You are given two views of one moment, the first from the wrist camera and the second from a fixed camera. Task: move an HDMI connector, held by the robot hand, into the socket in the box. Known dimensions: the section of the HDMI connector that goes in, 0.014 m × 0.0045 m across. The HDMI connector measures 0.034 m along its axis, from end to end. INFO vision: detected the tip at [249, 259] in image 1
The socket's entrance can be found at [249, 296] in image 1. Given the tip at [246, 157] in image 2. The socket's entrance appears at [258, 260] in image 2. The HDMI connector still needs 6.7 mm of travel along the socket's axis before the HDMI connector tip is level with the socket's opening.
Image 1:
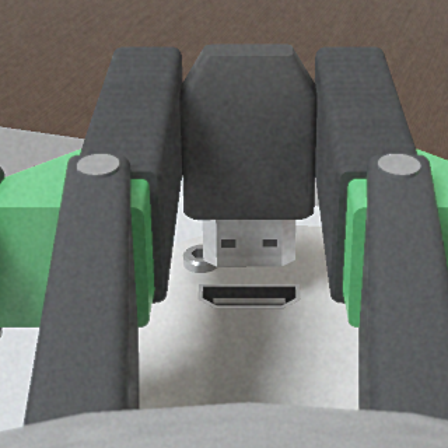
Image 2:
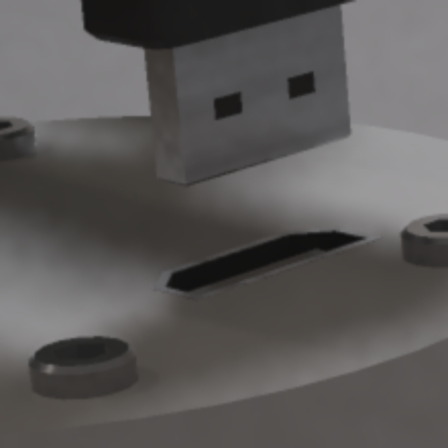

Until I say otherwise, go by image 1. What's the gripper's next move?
It's lined up and straight, so push it straight in.
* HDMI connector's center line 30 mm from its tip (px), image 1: [248, 77]
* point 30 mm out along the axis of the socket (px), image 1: [249, 120]
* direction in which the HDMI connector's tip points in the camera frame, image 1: [0.01, 0.93, 0.37]
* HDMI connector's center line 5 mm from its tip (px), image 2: [239, 79]
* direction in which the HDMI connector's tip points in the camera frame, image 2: [0.04, 0.92, 0.38]
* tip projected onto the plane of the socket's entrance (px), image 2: [256, 259]
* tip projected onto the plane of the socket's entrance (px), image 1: [249, 296]
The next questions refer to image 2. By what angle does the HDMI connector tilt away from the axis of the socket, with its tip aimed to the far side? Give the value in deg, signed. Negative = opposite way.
0
